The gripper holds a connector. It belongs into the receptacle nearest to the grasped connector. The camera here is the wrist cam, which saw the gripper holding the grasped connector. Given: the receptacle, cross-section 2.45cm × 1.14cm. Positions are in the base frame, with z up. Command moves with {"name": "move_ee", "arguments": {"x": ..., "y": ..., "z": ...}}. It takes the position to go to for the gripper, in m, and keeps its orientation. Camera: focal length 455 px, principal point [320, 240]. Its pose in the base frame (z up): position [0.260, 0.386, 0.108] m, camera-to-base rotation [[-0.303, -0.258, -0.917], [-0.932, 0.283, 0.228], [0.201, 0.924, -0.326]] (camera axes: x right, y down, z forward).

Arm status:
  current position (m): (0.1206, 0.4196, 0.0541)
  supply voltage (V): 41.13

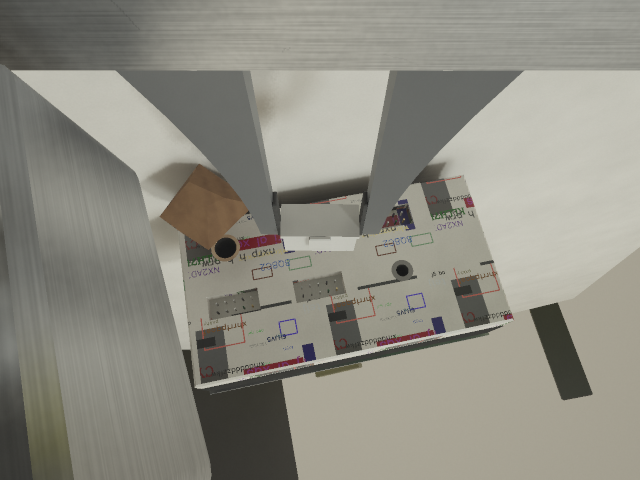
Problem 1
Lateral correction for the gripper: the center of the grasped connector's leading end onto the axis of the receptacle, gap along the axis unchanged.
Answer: {"name": "move_ee", "arguments": {"x": 0.1206, "y": 0.4195, "z": 0.0570}}
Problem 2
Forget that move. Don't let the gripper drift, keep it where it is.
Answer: {"name": "move_ee", "arguments": {"x": 0.1206, "y": 0.4196, "z": 0.0541}}
